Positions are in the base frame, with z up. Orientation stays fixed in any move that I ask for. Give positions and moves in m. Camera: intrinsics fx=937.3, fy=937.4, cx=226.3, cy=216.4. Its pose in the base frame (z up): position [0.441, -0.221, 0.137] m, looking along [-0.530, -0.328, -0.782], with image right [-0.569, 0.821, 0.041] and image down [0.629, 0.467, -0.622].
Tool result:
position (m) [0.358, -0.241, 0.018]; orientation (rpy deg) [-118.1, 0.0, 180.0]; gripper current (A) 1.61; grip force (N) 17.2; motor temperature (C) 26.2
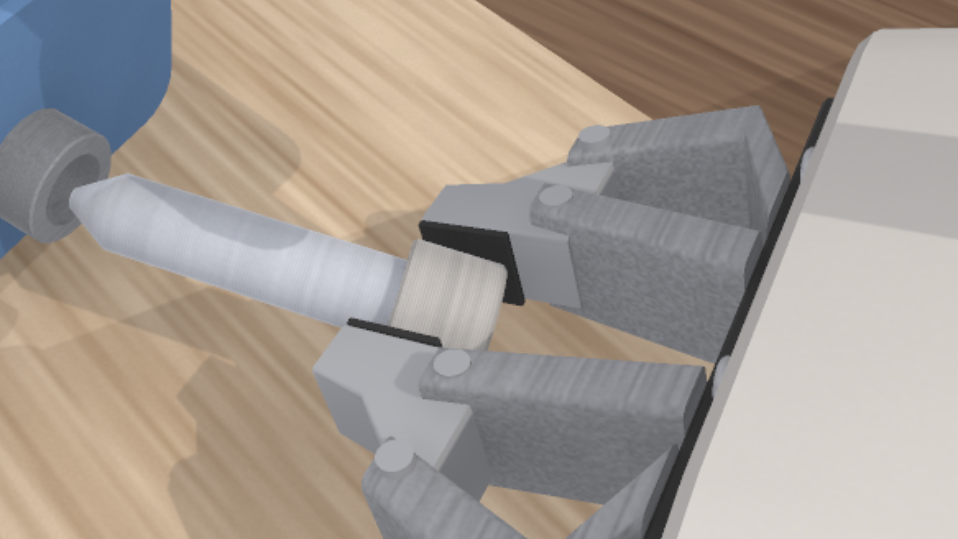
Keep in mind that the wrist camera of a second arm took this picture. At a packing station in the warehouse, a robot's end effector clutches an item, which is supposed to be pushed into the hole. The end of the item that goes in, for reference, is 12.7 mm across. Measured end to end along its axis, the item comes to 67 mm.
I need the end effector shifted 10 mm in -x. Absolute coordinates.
[0.348, -0.241, 0.018]

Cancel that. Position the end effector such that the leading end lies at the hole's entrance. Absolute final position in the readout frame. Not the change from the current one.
[0.356, -0.242, 0.017]
